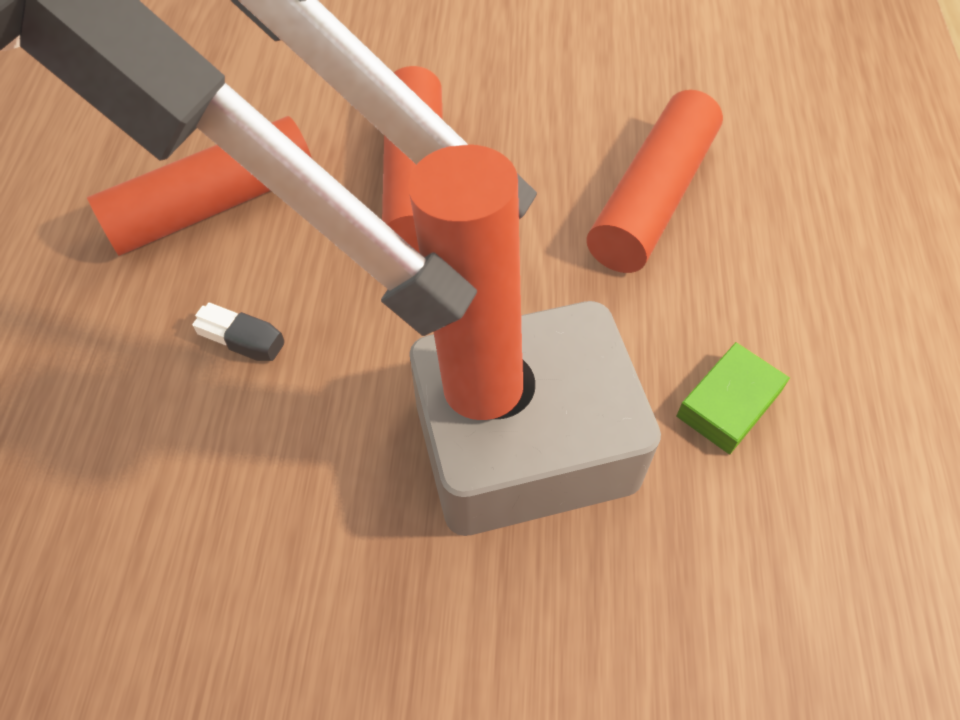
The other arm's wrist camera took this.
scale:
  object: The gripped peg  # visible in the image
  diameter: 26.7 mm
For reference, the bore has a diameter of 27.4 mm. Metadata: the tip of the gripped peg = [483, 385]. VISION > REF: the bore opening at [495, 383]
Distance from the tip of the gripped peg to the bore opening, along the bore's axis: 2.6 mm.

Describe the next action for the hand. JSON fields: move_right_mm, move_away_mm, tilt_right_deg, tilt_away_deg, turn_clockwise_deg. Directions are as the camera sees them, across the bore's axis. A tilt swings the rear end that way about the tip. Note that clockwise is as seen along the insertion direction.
{"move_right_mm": 4.0, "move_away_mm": 2.3, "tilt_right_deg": 3, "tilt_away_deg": -3, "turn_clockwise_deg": 0}
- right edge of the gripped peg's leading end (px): [523, 385]
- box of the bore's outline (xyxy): [454, 349, 535, 419]
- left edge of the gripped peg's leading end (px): [443, 386]
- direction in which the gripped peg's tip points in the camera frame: [0.06, 0.57, 0.82]
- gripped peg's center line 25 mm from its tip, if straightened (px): [483, 344]
